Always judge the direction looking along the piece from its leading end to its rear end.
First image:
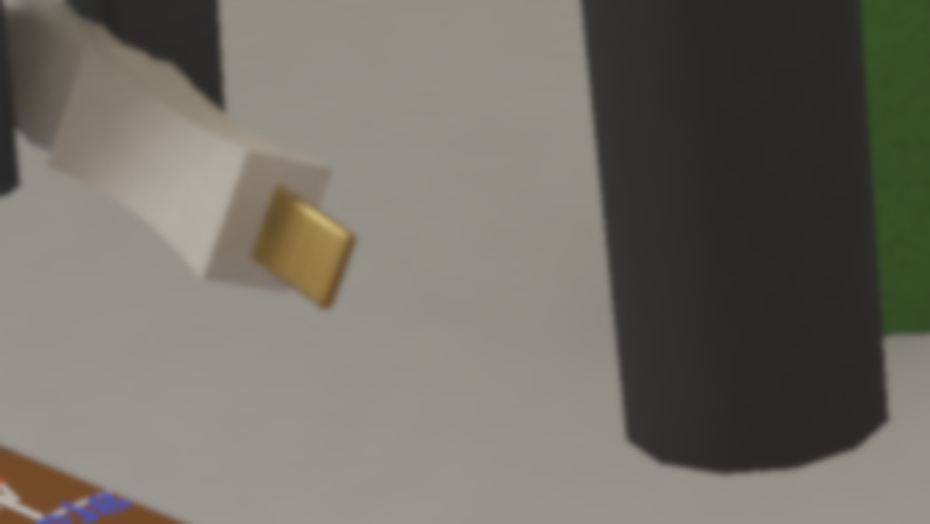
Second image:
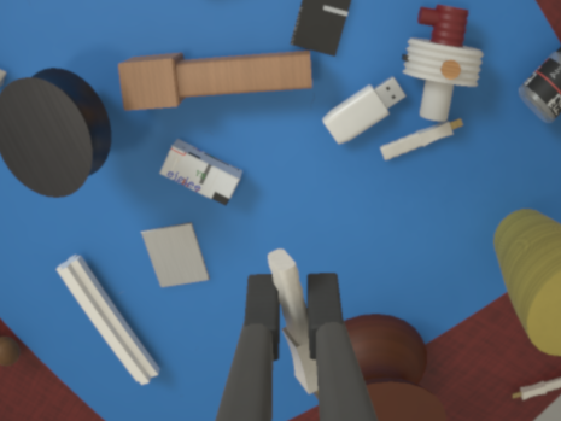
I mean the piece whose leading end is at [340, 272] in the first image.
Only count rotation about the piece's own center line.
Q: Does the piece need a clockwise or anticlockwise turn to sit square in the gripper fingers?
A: Anticlockwise

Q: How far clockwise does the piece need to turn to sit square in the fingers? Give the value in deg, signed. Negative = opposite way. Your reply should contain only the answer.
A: -26
